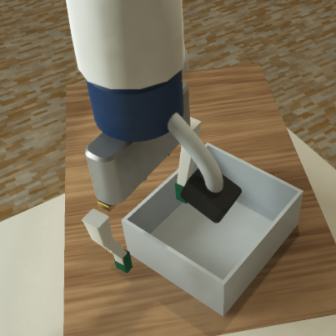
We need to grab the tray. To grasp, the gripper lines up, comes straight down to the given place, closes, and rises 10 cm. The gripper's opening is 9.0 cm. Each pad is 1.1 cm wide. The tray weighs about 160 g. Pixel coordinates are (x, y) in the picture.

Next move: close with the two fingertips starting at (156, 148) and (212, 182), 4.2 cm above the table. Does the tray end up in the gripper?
Yes
